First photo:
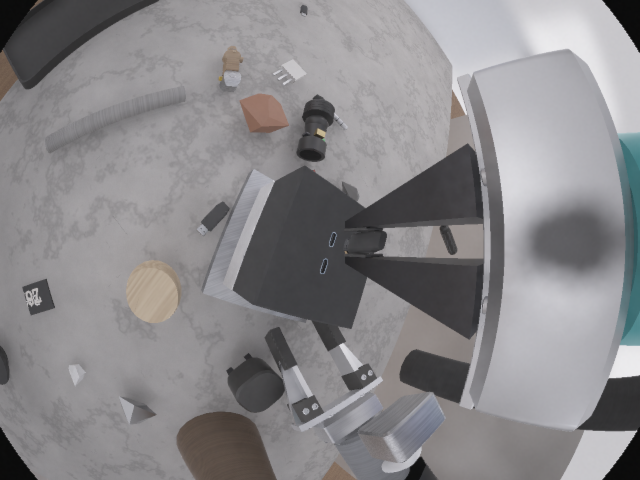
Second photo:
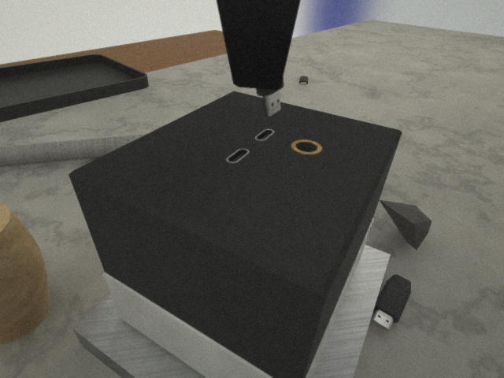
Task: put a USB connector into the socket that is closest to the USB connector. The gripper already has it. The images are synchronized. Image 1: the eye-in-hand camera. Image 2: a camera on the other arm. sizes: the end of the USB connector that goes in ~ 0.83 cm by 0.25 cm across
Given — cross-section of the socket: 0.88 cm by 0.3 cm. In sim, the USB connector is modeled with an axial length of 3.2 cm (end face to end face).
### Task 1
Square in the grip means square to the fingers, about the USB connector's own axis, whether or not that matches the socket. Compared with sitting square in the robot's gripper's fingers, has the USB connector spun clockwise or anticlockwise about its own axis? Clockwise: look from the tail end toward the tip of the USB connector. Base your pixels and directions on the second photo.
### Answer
clockwise
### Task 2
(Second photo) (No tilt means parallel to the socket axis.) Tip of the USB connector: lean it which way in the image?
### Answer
Left
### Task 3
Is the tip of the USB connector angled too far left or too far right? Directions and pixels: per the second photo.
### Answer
Too far right
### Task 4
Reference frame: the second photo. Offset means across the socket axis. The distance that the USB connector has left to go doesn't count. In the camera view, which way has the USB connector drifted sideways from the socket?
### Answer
To the right
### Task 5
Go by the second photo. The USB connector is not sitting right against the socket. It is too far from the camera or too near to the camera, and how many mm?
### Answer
Too near to the camera, by 3 mm.
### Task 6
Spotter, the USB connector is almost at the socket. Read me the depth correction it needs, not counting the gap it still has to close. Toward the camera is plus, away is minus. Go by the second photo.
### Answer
-3 mm
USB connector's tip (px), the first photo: (345, 244)
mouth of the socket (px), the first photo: (332, 239)
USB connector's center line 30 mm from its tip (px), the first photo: (379, 240)
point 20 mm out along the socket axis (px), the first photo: (355, 239)
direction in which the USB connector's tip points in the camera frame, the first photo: [-0.44, 0.07, 0.90]
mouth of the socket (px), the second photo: (264, 134)
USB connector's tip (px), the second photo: (272, 112)
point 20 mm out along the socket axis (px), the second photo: (268, 75)
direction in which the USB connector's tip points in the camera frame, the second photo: [0.13, 0.85, 0.51]
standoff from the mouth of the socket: 9 mm
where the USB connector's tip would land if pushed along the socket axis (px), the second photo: (270, 139)
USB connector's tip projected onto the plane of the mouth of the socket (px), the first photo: (335, 244)
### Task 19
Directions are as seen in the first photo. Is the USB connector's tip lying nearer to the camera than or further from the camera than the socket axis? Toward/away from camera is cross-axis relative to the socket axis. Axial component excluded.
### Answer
further
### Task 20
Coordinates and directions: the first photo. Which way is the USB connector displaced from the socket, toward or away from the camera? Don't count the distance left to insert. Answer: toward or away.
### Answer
away
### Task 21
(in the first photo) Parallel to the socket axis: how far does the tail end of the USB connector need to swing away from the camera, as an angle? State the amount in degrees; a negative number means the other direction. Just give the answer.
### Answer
9.9
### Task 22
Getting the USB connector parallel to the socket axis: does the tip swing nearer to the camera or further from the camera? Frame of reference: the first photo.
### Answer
nearer
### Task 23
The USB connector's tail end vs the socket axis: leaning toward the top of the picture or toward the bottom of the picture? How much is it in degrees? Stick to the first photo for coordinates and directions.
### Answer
up, 3.6°
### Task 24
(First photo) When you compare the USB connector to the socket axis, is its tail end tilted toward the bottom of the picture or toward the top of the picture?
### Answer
up
